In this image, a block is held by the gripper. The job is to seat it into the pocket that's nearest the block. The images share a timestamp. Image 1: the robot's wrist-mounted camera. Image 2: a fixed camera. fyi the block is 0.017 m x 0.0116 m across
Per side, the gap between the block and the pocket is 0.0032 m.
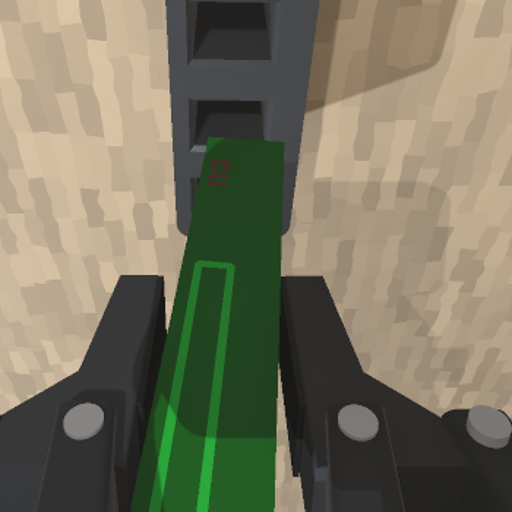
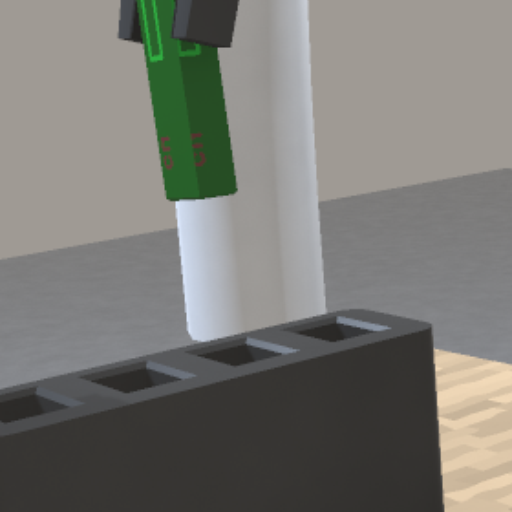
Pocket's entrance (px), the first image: (233, 34)
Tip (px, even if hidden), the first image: (245, 157)
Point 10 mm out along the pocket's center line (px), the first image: (233, 51)
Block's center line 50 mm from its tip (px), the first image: (223, 350)
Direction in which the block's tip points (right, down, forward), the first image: [0.10, -0.61, 0.78]
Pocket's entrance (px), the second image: (241, 351)
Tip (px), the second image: (202, 197)
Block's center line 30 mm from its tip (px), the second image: (185, 84)
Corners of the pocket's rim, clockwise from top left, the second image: (190, 351), (245, 338), (292, 350), (236, 364)
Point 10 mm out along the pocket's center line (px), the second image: (237, 316)
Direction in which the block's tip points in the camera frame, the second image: [0.12, 0.98, 0.14]
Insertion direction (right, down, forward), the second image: [0.05, 0.97, 0.22]
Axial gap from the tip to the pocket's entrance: 44.4 mm
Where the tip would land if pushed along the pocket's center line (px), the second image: (217, 359)
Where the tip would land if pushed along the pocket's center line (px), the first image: (241, 62)
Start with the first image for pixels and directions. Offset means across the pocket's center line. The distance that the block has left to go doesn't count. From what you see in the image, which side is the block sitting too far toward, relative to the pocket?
The right
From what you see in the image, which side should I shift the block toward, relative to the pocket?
The left
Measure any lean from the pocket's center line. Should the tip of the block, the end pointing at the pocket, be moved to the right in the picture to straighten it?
No
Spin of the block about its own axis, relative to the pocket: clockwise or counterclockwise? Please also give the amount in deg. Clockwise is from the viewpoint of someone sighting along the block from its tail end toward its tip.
Counterclockwise, 1 degree
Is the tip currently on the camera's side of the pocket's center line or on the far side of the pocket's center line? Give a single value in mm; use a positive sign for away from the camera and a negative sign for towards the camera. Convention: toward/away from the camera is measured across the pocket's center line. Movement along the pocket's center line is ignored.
+9.3
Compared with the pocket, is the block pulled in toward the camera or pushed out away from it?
Pushed out
